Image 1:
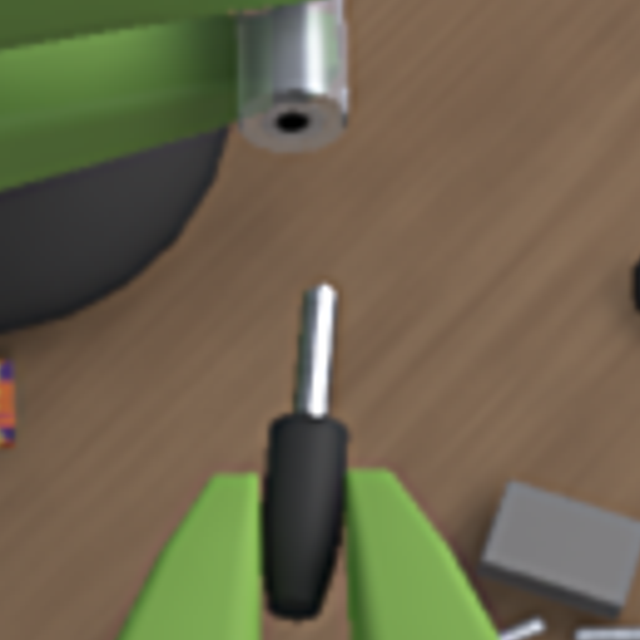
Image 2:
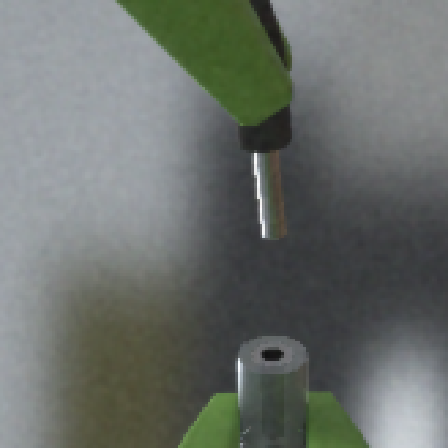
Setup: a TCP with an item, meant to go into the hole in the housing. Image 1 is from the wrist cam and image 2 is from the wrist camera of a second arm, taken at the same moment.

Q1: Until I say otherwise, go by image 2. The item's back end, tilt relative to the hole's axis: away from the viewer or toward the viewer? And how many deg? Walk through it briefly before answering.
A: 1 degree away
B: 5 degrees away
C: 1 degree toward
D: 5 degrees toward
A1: If it were straight, the item would be seen about 62° from end-on
It's seen about 57° from end-on
Its back end leans 62 - 57 = 5° toward the viewer, so its tip points away from the viewer
So: D
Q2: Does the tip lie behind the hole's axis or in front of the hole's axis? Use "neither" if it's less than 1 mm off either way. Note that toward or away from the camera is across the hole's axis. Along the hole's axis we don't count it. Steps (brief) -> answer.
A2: Image 2: tip at [274, 235], hole at [272, 354]
Image 1: tip at [320, 293], hole at [292, 121]
Let g be the gap along the axis, d the offset away from image 2's camera, and s the offset to the right in image 2
s ≈ 0.6 mm
In image 2 it looks 20.0 mm out along the axis: 0.83 g + 0.56 d = 20.0
In image 1 it looks 2.6 mm across the axis (right is positive): 1.0 d = 2.6
Solving: g = 22.3 mm, d = 2.6 mm
So: behind
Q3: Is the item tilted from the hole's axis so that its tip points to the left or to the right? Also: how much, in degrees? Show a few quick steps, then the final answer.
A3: Tip at [274, 235]
30 mm back along its center line: [256, 65]
If it were straight, that would be at [273, 56]
The difference has a component of 16.4 px to the left
At about 6.65 px/mm, that's 16.4 / 6.65 = 2.5 mm
Its back end leans asin(2.5 / 30) = 5° that way, so its tip points to the right
So: right, 5 degrees
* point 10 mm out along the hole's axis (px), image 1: [294, 196]
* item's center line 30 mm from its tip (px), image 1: [300, 529]
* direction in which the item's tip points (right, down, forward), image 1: [0.09, -0.91, 0.41]
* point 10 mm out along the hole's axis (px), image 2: [272, 307]
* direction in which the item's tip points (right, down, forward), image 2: [0.11, 0.69, 0.71]
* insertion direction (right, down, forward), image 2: [0.03, 0.76, 0.65]
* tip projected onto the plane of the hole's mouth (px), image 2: [275, 346]
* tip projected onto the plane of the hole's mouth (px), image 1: [315, 124]
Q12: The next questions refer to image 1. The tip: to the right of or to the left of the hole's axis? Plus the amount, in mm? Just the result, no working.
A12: right, 2.6 mm
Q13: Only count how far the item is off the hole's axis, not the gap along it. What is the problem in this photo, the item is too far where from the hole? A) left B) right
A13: B
